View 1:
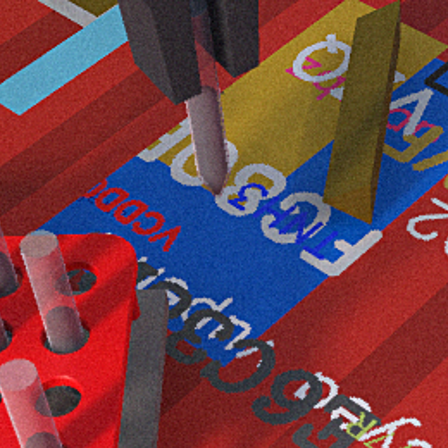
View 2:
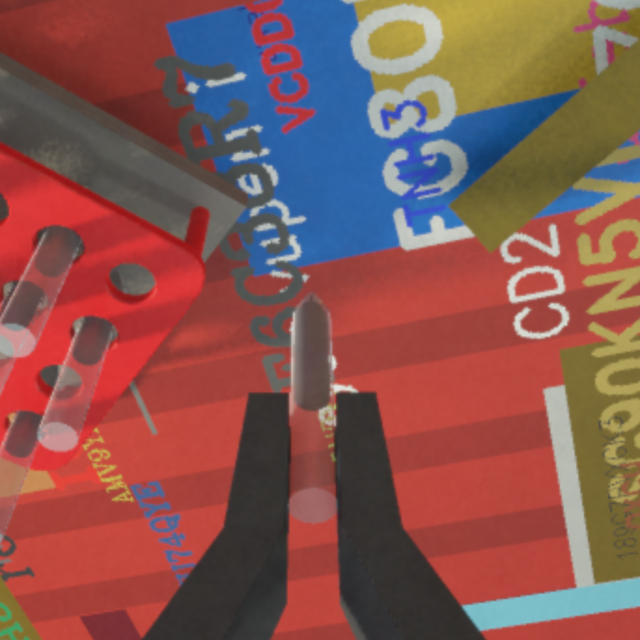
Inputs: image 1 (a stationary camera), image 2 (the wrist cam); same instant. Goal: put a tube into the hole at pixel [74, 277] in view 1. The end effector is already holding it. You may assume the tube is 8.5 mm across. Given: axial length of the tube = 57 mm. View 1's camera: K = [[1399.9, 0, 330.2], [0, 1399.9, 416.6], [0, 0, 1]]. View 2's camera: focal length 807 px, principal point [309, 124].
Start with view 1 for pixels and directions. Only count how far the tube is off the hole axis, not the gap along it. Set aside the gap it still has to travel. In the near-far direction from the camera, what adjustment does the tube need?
Move it nearer the camera.
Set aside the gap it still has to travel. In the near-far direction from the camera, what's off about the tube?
It's too far from the camera.
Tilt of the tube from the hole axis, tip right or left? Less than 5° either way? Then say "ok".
ok
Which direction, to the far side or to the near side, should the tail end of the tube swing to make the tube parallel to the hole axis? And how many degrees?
Near side, 1.2°
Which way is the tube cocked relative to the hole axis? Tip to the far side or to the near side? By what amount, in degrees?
Near side, 1.2°
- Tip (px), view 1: [217, 194]
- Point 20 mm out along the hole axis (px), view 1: [58, 220]
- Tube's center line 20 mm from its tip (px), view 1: [208, 134]
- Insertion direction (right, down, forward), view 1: [0.04, 0.60, 0.80]
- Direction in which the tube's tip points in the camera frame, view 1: [0.05, 0.62, 0.79]
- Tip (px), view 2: [311, 295]
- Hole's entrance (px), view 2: [130, 284]
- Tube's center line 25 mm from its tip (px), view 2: [312, 370]
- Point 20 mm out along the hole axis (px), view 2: [112, 341]
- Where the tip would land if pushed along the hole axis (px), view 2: [311, 285]
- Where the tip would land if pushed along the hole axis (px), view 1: [219, 205]
